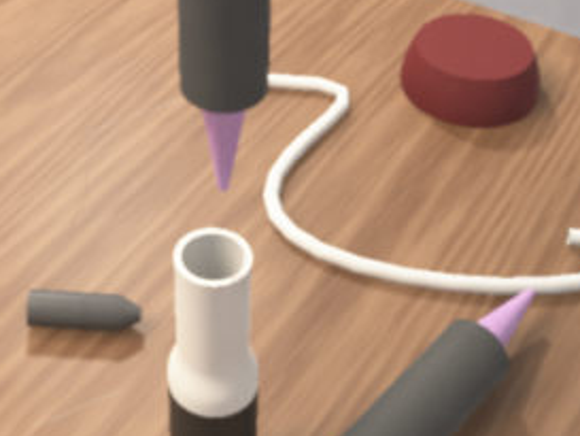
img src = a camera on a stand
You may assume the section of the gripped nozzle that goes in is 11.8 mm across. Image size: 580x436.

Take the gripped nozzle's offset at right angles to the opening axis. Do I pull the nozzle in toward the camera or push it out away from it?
Pull it in toward the camera, 11.0 mm.
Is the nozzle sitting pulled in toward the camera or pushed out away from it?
Pushed out away from the camera, 11.0 mm.
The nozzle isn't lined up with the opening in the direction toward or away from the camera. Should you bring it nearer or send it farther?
Nearer
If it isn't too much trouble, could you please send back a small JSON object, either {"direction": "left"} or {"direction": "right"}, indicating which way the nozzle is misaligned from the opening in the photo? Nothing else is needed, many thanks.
{"direction": "right"}
